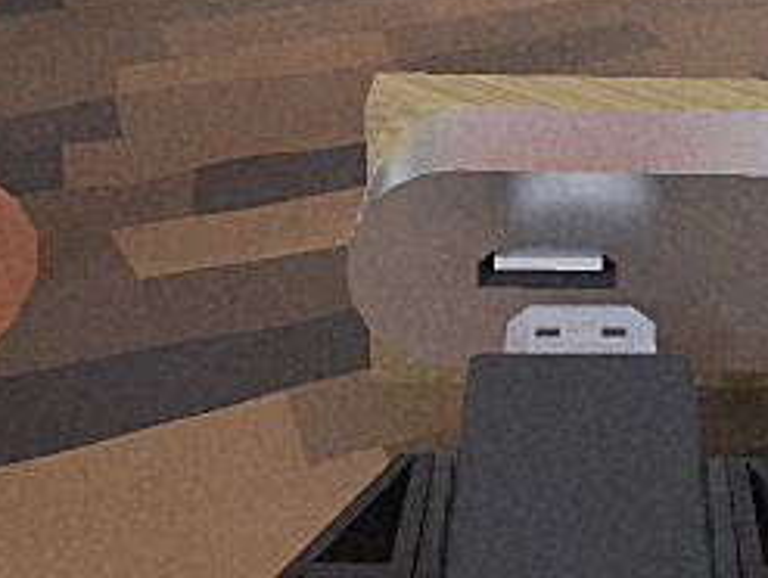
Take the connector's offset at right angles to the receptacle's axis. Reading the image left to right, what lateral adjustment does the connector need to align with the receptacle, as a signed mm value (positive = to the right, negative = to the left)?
-3.6 mm
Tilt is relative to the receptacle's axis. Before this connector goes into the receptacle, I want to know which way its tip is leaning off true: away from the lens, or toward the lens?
Toward the lens
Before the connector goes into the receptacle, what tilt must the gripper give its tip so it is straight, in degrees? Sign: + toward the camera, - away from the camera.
-1.6°
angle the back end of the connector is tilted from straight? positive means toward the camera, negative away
-1.6°
